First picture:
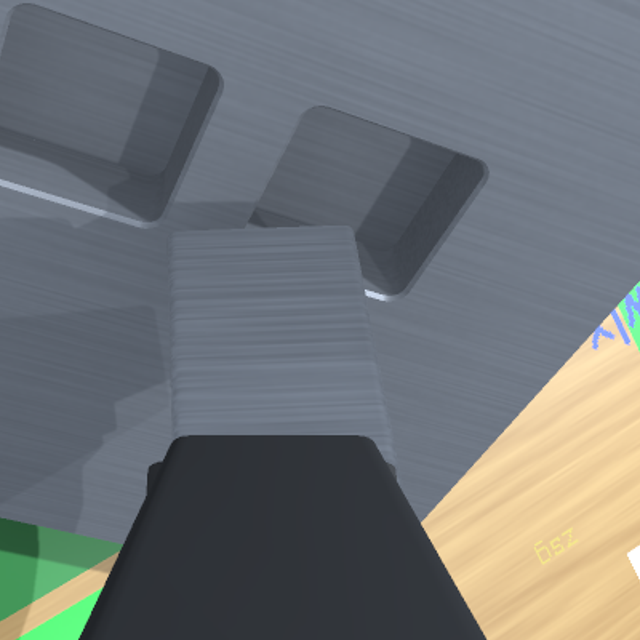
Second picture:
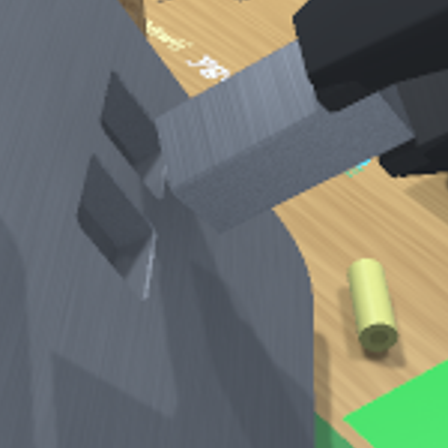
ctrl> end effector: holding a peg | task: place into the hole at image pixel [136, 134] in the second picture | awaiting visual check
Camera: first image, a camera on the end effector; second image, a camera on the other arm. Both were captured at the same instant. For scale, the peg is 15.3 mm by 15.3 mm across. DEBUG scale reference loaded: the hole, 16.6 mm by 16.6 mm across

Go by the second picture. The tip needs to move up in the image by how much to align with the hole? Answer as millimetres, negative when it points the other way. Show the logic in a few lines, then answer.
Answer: Tip at (188, 175), hole at (136, 134)
Gap along the axis ≈ 5.5 mm
Pushed straight in, it lands at (159, 190)
Its miss has a component of 60.1 px down in the image
Scale that way ≈ 6.28 px/mm
Offset = 60.1 / 6.28 = 9.6 mm
Answer: +9.6
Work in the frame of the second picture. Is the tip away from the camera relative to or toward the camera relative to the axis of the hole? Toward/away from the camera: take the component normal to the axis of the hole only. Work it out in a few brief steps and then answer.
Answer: The second picture: tip at (188, 175), hole at (136, 134)
The first picture: tip at (259, 295), hole at (357, 211)
Let g be the gap along the axis, d the offset away from the second picture's camera, and s the offset downward in the second picture
s ≈ 9.6 mm
In the second picture it looks 4.2 mm out along the axis: 0.92 g + 0.39 d - 0.01 s = 4.2
In the first picture it looks -9.2 mm across the axis (right is positive): 0.51 d - 0.86 s = -9.2
Solving: g = 5.5 mm, d = -1.9 mm
Answer: Toward
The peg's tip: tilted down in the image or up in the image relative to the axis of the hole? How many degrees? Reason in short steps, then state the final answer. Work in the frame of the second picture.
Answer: Tip at (188, 175)
20 mm back along its center line: (300, 116)
If it were straight, that would be at (300, 121)
The difference has a component of 4.3 px up in the image
At about 6.71 px/mm, that's 4.3 / 6.71 = 0.6 mm
Its tail end leans asin(0.6 / 20) = 2° that way, so its tip points down in the image
Answer: Down, 2°
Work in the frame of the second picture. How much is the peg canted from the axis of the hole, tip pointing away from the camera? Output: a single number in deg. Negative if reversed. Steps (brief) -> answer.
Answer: If it were straight, the peg would be seen about 68° from end-on
It's seen about 71° from end-on
Its tail end leans 71 - 68 = 3° away from the camera, so its tip points toward the camera
Answer: -3
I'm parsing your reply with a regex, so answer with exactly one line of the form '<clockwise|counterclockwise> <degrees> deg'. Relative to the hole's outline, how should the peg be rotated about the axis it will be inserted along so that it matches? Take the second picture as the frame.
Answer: clockwise 21 deg
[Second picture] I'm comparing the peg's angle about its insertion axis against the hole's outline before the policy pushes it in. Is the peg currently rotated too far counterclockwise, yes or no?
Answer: Yes.
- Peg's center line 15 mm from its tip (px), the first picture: (272, 431)
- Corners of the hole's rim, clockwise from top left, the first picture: (310, 104), (491, 167), (398, 302), (233, 252)
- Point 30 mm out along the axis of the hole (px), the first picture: (390, 492)
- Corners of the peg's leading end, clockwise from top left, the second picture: (154, 115), (204, 160), (222, 235), (170, 192)
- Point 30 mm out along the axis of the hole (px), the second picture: (301, 49)
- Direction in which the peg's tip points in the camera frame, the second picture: [-0.80, 0.45, 0.40]
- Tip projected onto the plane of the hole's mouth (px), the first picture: (258, 253)
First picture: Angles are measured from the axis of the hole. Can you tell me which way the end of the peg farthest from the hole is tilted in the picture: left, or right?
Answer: Right
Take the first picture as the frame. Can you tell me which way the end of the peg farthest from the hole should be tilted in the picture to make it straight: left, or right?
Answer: Left
